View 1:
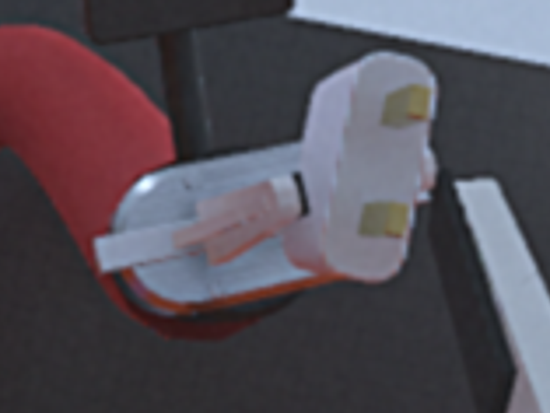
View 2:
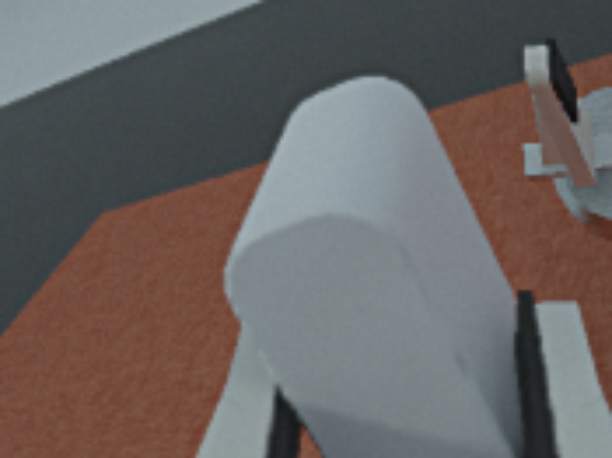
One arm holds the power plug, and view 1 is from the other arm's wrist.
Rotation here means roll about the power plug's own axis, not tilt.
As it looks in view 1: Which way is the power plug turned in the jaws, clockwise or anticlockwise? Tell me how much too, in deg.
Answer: 25° clockwise

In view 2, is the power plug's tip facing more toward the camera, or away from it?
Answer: away

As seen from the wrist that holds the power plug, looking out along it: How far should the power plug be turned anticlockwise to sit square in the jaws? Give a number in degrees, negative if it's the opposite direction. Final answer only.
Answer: -25

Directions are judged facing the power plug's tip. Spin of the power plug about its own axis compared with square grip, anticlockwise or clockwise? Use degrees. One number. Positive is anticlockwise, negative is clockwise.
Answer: -25

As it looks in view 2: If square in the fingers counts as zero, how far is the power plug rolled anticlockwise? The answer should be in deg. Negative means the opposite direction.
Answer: 25
